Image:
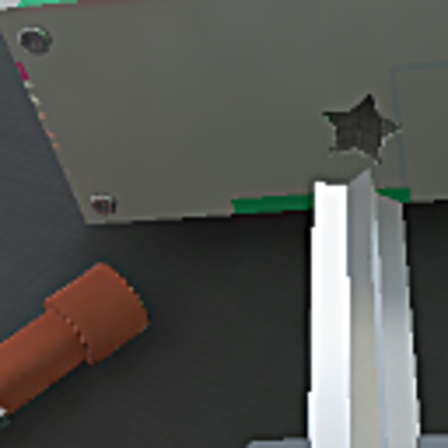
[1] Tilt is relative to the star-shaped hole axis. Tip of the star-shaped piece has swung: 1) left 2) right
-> 1
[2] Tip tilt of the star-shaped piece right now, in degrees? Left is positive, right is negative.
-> +3°
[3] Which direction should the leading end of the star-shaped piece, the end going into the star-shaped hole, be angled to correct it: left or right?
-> right
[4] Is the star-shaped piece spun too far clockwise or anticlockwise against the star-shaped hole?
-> clockwise
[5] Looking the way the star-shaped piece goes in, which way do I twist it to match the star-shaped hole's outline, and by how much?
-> Counterclockwise, 5°
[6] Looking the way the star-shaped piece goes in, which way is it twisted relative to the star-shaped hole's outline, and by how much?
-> Clockwise, 5°
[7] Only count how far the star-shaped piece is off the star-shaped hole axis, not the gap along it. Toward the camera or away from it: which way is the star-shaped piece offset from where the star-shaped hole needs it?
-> Toward
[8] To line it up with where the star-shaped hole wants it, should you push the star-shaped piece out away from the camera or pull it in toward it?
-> Push out
